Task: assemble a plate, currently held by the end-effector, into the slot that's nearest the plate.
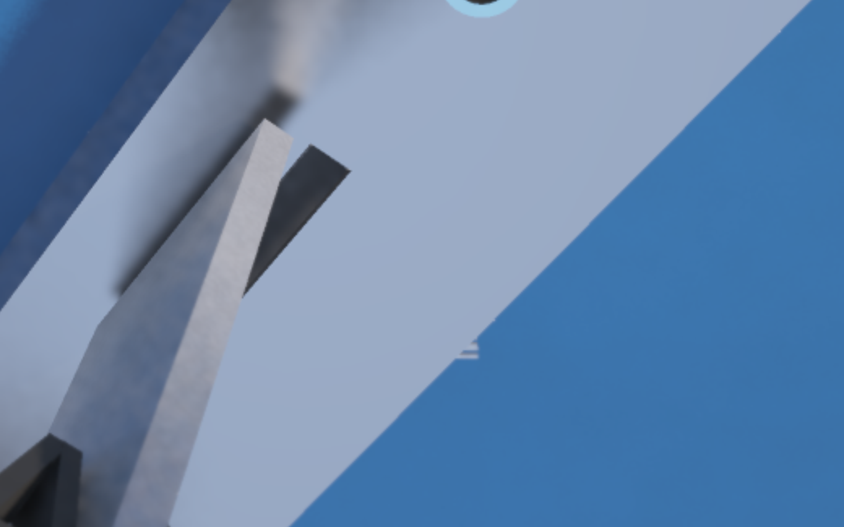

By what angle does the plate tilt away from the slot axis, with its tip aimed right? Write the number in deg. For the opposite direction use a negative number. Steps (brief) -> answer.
Tip at (190, 236)
50 mm back along its center line: (83, 501)
If it were straight, that would be at (98, 499)
The difference has a component of 13.7 px left
At about 9.71 px/mm, that's 13.7 / 9.71 = 1.4 mm
Its tail end leans asin(1.4 / 50) = 2° that way, so its tip points right
=> 2
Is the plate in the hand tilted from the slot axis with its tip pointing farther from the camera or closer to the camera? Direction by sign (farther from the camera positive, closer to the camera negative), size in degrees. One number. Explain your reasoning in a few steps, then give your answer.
If it were straight, the plate would be seen about 35° from end-on
It's seen about 36° from end-on
Its tail end leans 36 - 35 = 1° farther from the camera, so its tip points closer to the camera
=> -1
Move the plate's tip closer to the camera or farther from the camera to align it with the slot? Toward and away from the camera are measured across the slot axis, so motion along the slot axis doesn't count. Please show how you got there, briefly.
Tip at (190, 236), slot at (237, 267)
Gap along the axis ≈ 4.4 mm
Pushed straight in, it lands at (196, 218)
Its miss has a component of 34.4 px closer to the camera
Scale that way ≈ 6.0 px/mm
Offset = 34.4 / 6.0 = 5.7 mm
=> farther
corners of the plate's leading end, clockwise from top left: (264, 117), (293, 137), (124, 342), (97, 325)
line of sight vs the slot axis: 35 degrees
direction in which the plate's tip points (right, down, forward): [0.17, -0.45, 0.87]
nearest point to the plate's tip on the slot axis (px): (232, 286)
